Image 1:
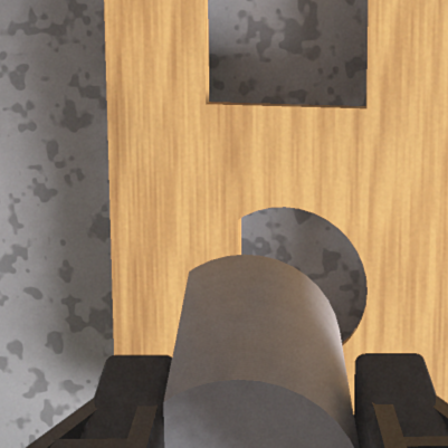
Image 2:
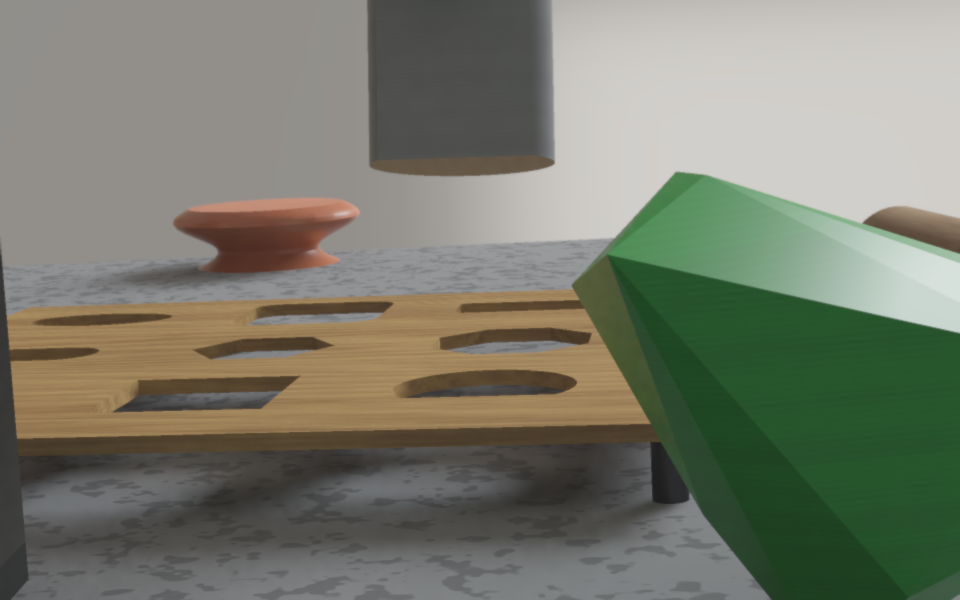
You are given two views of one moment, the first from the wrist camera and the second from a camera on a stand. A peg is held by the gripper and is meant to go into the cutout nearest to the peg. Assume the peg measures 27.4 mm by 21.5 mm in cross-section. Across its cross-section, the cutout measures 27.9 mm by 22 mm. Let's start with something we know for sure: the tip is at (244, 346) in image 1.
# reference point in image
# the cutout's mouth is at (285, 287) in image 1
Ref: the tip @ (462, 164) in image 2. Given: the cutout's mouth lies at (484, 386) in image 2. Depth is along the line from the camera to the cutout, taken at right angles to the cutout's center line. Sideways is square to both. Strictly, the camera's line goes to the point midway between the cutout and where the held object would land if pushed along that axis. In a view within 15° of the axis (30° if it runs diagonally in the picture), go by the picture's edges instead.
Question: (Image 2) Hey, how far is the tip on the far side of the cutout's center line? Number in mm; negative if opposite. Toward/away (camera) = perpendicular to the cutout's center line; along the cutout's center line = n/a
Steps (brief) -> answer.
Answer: Image 2: tip at (462, 164), cutout at (484, 386)
Image 1: tip at (244, 346), cutout at (285, 287)
Let g be the gap along the axis, d the offset away from image 2's camera, and s the offset to the right in image 2
s ≈ -1.6 mm
In image 2 it looks 32.6 mm out along the axis: 0.98 g + 0.18 d = 32.6
In image 1 it looks -0.8 mm across the axis (right is positive): 0.82 d + 0.58 s = -0.8
Solving: g = 33.2 mm, d = 0.2 mm
Final answer: 0.2
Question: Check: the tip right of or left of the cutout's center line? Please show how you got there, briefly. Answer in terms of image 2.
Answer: Tip at (462, 164), cutout at (484, 386)
Gap along the axis ≈ 33.1 mm
Pushed straight in, it lands at (473, 386)
Its miss has a component of 10.7 px left
Scale that way ≈ 6.69 px/mm
Offset = 10.7 / 6.69 = 1.6 mm
Final answer: left
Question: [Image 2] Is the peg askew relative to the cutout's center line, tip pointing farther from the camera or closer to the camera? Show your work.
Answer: If it were straight, the peg would be seen about 87° from end-on
It's seen about 98° from end-on
Its back end leans 98 - 87 = 11° farther from the camera, so its tip points closer to the camera
Final answer: closer
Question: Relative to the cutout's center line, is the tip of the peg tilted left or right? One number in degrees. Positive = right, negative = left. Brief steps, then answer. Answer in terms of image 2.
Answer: Tip at (462, 164)
20 mm back along its center line: (460, 30)
If it were straight, that would be at (455, 27)
The difference has a component of 4.5 px right
At about 6.82 px/mm, that's 4.5 / 6.82 = 0.7 mm
Its back end leans asin(0.7 / 20) = 2° that way, so its tip points left
Final answer: -2
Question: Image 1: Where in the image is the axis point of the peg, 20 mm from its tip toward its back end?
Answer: (242, 403)
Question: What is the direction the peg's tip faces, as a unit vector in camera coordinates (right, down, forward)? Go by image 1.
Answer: [-0.01, -0.21, 0.98]
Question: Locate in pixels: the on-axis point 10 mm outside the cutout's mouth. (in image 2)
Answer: (480, 319)
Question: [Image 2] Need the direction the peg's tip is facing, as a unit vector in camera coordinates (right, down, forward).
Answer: [0.02, 1.00, -0.06]
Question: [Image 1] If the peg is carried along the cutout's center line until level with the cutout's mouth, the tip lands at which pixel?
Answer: (284, 277)
